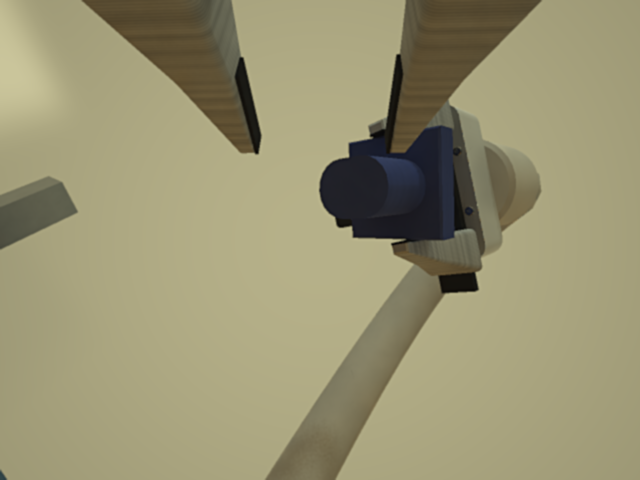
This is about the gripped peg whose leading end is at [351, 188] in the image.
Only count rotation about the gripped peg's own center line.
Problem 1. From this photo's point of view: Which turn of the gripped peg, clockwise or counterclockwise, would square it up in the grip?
Counterclockwise
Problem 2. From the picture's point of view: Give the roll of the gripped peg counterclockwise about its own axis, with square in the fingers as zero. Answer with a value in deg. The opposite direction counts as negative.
-10
